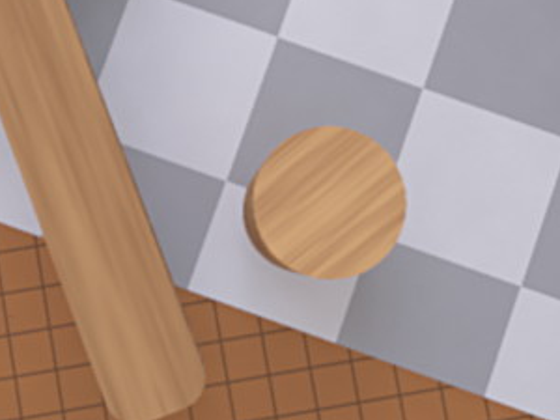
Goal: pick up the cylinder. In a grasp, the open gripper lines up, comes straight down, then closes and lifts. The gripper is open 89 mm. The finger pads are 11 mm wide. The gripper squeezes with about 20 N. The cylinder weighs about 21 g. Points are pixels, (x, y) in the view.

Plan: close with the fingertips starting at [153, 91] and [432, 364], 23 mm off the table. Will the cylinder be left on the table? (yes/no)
no
